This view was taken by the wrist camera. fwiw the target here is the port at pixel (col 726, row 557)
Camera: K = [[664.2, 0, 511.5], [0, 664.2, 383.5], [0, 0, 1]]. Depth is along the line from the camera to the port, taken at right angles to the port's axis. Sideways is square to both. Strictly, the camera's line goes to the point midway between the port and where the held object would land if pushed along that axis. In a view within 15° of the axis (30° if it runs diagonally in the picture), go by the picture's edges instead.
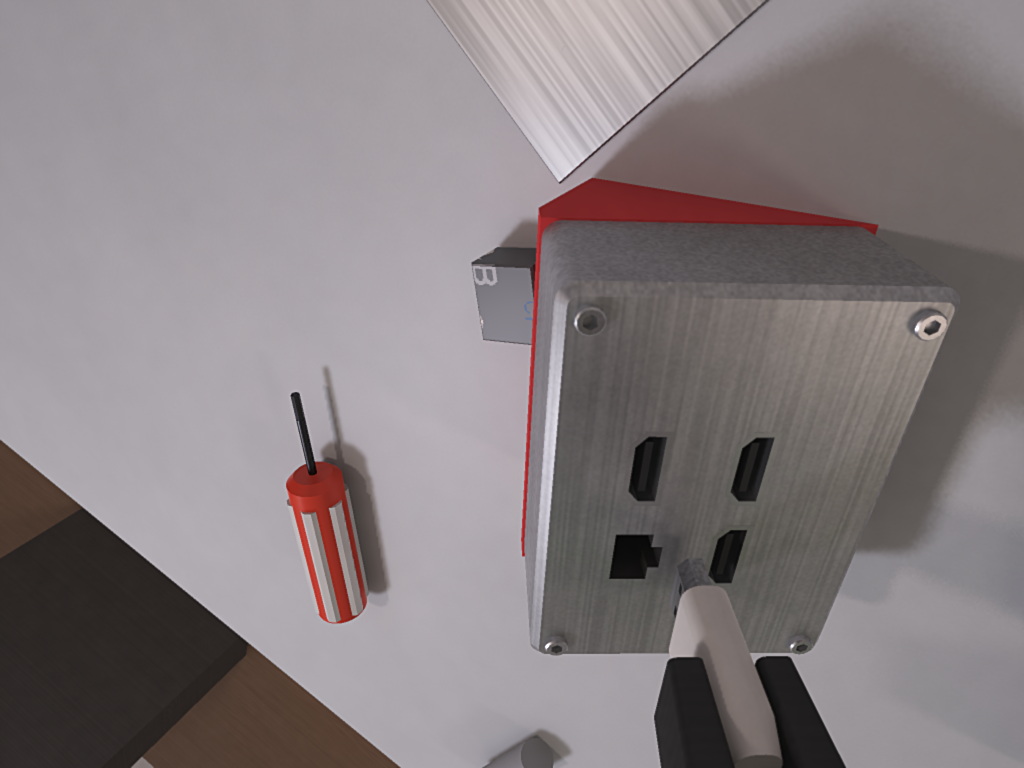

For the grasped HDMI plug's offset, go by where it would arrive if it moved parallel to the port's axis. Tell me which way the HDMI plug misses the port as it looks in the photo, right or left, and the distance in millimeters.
Left, 9.3 millimeters
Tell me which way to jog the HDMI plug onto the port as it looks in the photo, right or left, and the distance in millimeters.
Right, 9.3 millimeters
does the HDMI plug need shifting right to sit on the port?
yes
